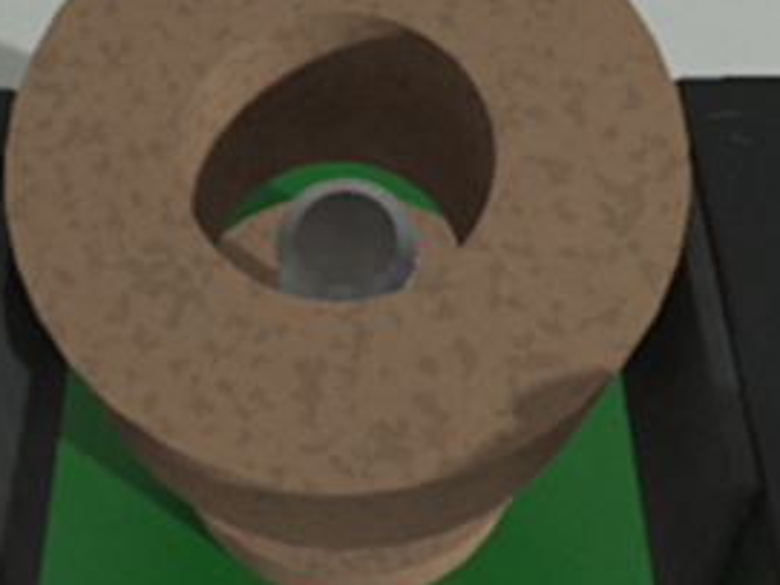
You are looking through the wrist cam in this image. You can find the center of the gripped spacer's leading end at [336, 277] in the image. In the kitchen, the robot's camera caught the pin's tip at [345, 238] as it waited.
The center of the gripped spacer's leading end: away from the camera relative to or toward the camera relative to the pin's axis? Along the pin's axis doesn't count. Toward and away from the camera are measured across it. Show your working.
Bottom at [336, 277], pin at [345, 238]
Gap along the axis ≈ 0.2 mm
Pushed straight on, it lands at [336, 278]
Its miss has a component of 40.3 px toward the camera
Scale that way ≈ 15.75 px/mm
Offset = 40.3 / 15.75 = 2.6 mm
So: toward
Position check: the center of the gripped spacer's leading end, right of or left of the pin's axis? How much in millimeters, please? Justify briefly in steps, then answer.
Bottom at [336, 277], pin at [345, 238]
Gap along the axis ≈ 0.2 mm
Pushed straight on, it lands at [336, 278]
Its miss has a component of 9.2 px left
Scale that way ≈ 16.73 px/mm
Offset = 9.2 / 16.73 = 0.5 mm
So: left, 0.5 mm
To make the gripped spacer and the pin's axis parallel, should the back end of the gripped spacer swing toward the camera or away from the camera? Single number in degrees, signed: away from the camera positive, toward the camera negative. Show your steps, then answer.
If it were straight, the gripped spacer would be seen about 18° from end-on
It's seen about 18° from end-on
Its back end leans 18 - 18 = 0°
So: 0
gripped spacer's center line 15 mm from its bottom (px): [336, 187]
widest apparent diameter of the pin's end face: 103 px
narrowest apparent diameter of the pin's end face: 96 px
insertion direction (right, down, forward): [0.14, 0.36, 0.92]
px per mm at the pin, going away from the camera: 15.6
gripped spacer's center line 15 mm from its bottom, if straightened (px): [335, 187]
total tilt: 0°
